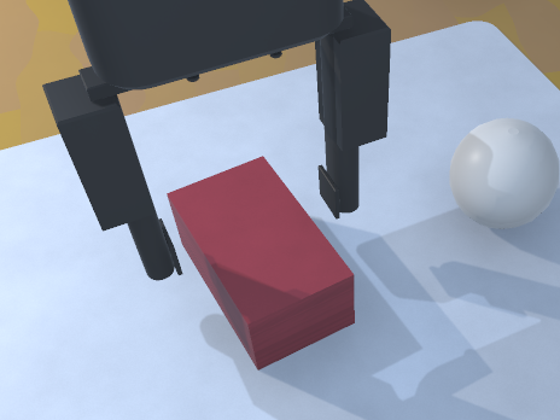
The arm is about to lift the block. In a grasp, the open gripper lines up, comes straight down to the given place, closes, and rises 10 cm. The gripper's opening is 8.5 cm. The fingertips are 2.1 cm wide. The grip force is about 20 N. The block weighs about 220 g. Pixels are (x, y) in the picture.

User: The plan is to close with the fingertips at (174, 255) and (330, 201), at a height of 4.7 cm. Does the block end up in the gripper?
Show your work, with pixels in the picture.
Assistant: Way in: clear.
Between the pads: nothing. They close 0.5 cm short of it.
Answer: No
